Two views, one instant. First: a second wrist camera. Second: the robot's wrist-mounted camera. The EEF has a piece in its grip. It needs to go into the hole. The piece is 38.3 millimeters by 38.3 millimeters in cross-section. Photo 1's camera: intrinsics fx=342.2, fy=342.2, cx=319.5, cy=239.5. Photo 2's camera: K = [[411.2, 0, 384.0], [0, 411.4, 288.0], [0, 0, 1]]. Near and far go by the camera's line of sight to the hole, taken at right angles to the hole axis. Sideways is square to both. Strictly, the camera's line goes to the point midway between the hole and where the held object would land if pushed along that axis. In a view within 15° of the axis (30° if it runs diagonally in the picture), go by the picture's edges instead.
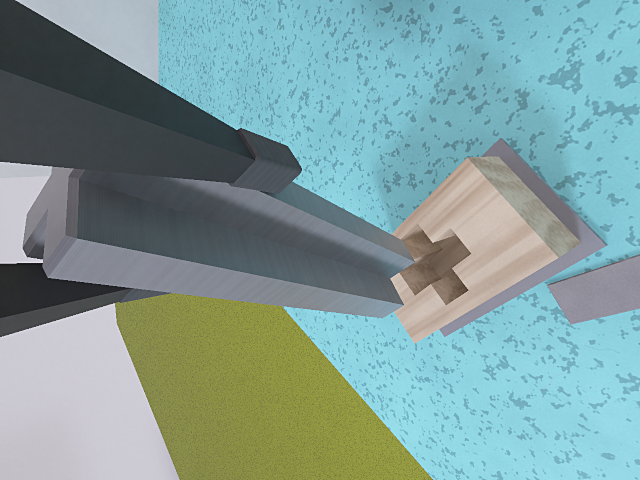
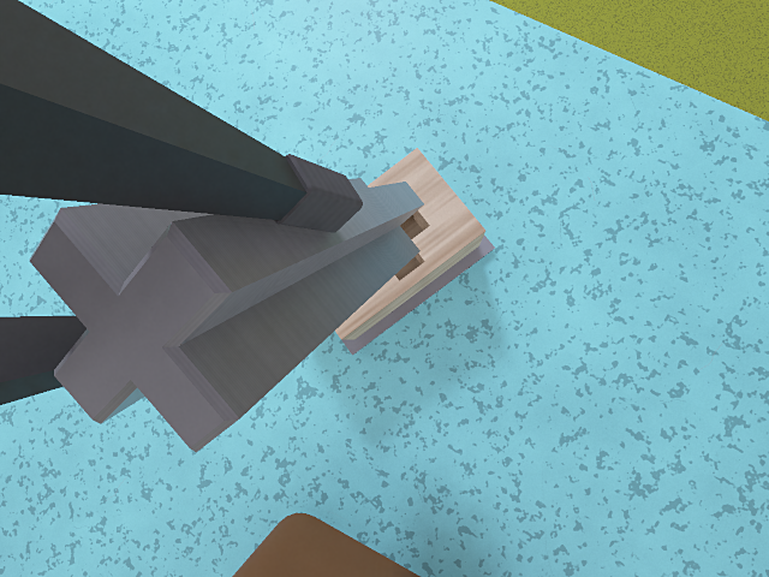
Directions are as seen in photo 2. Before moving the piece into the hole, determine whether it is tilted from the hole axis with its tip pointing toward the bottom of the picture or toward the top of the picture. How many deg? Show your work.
Tip at (381, 223)
50 mm back along its center line: (332, 245)
If it were straight, that would be at (358, 176)
The difference has a component of 63.3 px toward the bottom of the picture
At about 3.24 px/mm, that's 63.3 / 3.24 = 19.5 mm
Its rear end leans asin(19.5 / 50) = 23° that way, so its tip points toward the top of the picture
Final answer: 23 degrees up
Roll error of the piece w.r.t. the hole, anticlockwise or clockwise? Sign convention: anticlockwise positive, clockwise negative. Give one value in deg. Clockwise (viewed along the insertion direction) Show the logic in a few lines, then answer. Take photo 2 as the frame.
Across its tip, its midline runs from (353, 189) to (408, 256)
Matched to the hole, that would run from (353, 189) to (408, 256)
So it's rolled about 0°
Final answer: 0
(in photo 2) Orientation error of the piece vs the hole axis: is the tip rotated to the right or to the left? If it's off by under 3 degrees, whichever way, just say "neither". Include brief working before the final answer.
Tip at (381, 223)
50 mm back along its center line: (332, 245)
If it were straight, that would be at (358, 176)
The difference has a component of 29.5 px to the left
At about 3.28 px/mm, that's 29.5 / 3.28 = 9.0 mm
Its rear end leans asin(9.0 / 50) = 10° that way, so its tip points to the right
Final answer: Right
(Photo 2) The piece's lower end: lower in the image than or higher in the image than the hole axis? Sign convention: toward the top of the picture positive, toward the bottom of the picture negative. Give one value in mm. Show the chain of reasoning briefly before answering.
Tip at (381, 223), hole at (387, 238)
Gap along the axis ≈ 42.1 mm
Pushed straight in, it lands at (392, 246)
Its miss has a component of 7.4 px toward the bottom of the picture
Scale that way ≈ 1.9 px/mm
Offset = 7.4 / 1.9 = 3.9 mm
Final answer: -3.9
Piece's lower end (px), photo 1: (375, 274)
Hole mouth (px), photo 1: (431, 263)
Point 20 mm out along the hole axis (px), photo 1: (409, 272)
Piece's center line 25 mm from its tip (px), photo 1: (345, 265)
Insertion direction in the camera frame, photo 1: [0.75, -0.17, 0.64]
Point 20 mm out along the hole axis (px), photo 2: (382, 228)
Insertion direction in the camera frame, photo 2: [0.13, 0.12, 0.98]
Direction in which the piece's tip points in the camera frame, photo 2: [0.29, -0.28, 0.91]
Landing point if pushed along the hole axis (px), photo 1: (426, 256)
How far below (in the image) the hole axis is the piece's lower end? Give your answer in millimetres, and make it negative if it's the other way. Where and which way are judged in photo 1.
-4.6
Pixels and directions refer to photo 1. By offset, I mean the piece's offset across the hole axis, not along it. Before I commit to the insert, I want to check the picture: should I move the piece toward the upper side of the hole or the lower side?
Move it toward the lower side in the picture.
